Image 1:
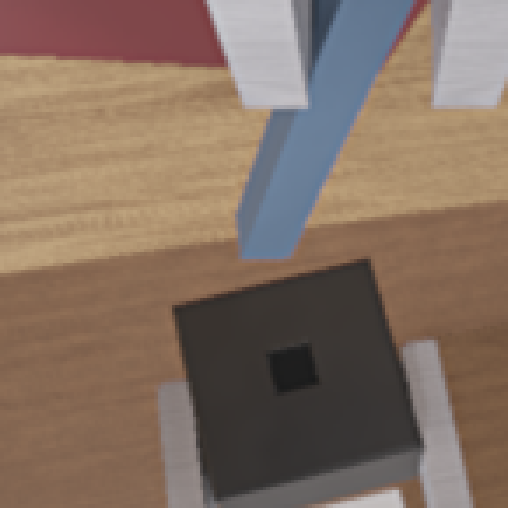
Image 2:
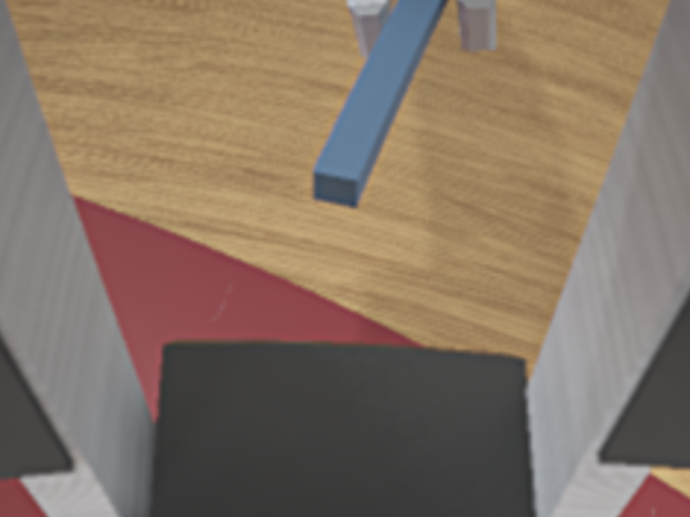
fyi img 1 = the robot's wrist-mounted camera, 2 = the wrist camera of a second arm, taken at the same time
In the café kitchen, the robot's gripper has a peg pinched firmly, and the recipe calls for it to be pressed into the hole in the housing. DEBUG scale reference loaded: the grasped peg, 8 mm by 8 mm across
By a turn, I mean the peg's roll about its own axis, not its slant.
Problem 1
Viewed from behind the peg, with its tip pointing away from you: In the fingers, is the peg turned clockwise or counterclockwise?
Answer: Counterclockwise
